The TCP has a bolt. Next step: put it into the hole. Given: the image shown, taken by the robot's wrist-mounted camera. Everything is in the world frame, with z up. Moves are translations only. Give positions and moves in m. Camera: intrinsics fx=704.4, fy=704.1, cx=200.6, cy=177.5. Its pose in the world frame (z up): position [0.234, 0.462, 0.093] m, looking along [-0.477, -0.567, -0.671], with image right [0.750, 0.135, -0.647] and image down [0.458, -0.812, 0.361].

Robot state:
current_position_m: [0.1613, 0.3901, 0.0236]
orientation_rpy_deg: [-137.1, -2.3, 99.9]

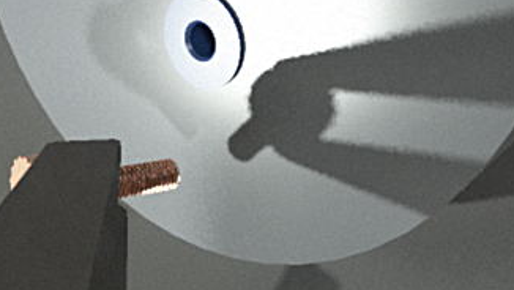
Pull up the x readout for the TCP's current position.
0.1613
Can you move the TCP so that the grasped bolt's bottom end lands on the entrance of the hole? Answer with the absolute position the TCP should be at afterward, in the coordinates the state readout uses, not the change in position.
[0.1557, 0.4126, 0.0135]
